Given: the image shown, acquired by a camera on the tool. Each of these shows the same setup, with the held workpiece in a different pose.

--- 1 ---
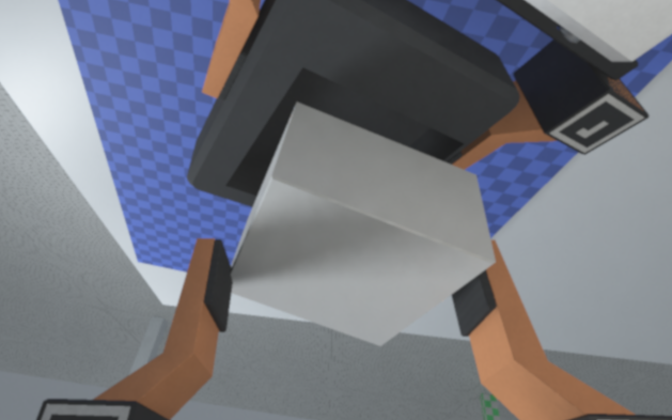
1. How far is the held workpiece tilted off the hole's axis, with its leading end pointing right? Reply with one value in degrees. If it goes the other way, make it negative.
8.3

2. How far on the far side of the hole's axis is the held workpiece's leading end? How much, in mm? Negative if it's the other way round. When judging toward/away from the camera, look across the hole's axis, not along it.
3.9

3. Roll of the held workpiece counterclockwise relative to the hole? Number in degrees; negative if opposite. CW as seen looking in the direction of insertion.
9.8

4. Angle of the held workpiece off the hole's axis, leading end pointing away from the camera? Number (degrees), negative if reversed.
8.6

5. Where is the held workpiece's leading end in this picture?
(347, 198)

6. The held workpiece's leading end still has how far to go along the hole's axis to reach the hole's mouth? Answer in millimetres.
9.4 mm

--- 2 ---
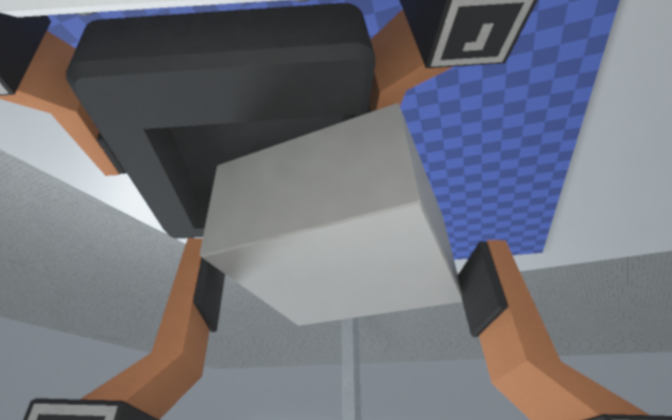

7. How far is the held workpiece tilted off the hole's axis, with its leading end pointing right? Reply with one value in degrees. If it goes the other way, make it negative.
4.7

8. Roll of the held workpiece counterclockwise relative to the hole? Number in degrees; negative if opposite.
25.2

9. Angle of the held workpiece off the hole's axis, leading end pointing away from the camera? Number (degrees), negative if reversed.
4.3

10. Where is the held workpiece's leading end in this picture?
(337, 191)

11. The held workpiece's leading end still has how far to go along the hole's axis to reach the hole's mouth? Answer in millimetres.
5.1 mm

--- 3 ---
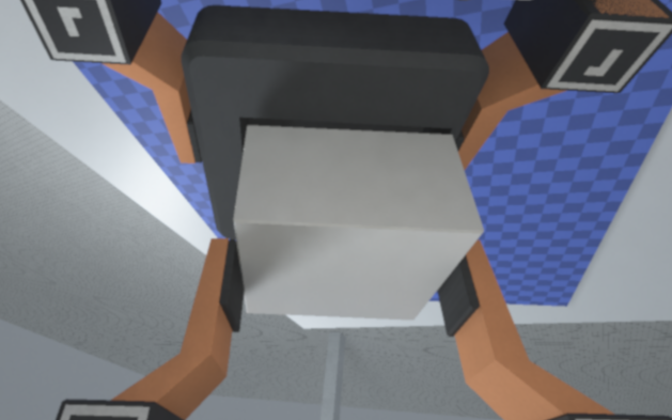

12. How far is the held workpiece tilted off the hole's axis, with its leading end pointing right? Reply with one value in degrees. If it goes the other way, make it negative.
-0.6

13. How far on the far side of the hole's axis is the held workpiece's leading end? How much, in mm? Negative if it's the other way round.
-0.6

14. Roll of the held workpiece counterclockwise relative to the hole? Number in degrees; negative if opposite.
0.0

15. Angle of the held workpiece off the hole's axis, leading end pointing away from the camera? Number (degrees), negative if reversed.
-0.1

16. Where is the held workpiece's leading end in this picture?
(336, 191)

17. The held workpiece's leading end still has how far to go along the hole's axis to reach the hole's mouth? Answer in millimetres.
1.5 mm

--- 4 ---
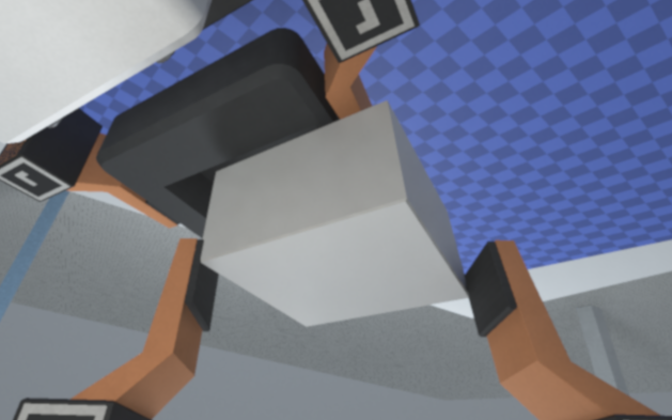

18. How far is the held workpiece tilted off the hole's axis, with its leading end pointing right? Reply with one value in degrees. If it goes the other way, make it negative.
0.0

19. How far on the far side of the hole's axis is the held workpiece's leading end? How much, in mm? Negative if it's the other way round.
-11.5

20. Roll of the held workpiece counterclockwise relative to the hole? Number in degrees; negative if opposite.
0.9

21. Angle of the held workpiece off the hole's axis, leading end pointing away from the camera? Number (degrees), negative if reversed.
0.0

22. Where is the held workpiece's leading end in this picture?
(337, 191)

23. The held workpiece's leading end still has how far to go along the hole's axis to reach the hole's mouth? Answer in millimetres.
2.3 mm

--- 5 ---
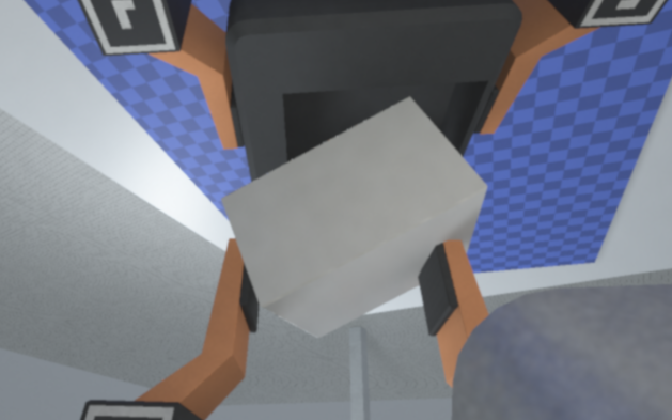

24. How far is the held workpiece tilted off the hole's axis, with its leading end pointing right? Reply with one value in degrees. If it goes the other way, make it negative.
-18.1

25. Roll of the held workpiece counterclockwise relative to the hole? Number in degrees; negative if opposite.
16.3

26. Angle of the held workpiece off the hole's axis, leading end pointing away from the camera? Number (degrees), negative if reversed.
-8.6

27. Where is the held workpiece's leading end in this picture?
(334, 193)

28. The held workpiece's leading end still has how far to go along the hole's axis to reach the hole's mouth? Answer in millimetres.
11.8 mm

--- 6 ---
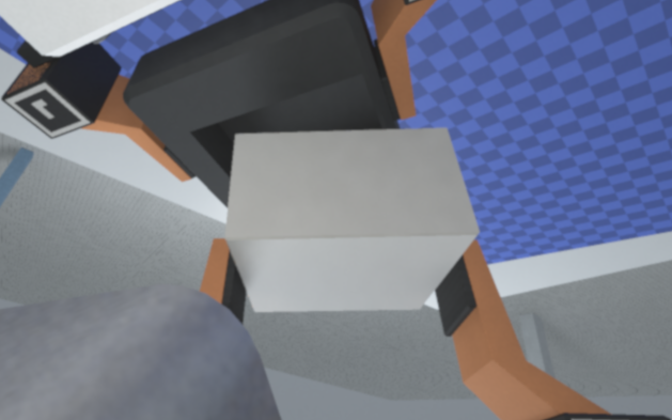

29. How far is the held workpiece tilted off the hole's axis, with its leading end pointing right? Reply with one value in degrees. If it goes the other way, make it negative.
-1.6

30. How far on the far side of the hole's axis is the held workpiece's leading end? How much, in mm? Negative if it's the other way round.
-3.8

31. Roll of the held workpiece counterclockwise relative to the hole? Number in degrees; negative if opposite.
-21.9

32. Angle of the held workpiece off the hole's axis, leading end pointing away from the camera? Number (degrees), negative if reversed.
-4.6

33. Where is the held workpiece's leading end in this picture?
(334, 187)

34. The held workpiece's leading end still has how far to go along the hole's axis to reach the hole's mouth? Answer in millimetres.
12.5 mm

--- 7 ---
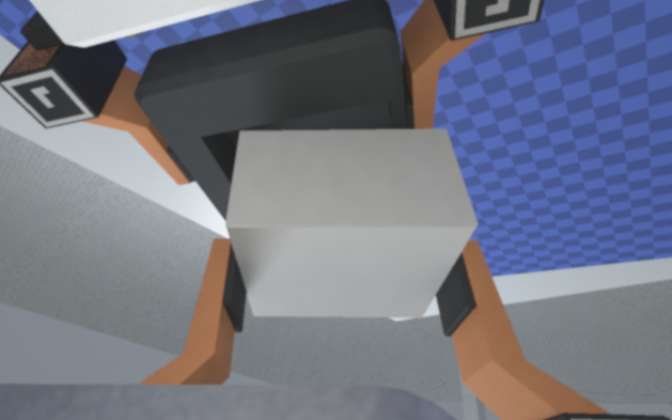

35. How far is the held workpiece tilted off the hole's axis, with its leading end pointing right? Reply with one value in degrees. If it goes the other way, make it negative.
-0.3

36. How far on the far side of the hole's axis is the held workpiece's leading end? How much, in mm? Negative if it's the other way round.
-3.8

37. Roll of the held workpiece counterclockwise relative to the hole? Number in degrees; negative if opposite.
-13.7

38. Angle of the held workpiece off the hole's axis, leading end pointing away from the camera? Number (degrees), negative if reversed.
0.1

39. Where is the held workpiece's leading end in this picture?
(336, 191)

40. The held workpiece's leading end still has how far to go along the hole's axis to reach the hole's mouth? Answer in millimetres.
7.5 mm

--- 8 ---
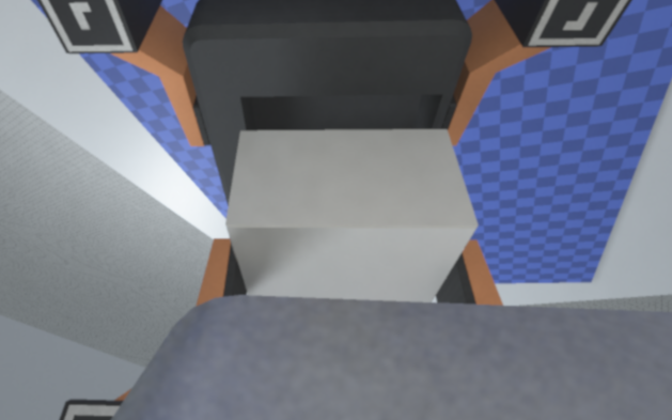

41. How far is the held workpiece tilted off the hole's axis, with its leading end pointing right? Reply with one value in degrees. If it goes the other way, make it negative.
0.0

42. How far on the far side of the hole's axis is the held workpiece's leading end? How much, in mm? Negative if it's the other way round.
0.0

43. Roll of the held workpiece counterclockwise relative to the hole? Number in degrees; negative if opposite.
0.0

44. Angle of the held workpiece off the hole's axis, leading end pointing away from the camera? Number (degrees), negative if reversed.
0.0

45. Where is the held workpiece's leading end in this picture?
(336, 191)

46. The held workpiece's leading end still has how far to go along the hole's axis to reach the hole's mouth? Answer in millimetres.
11.0 mm
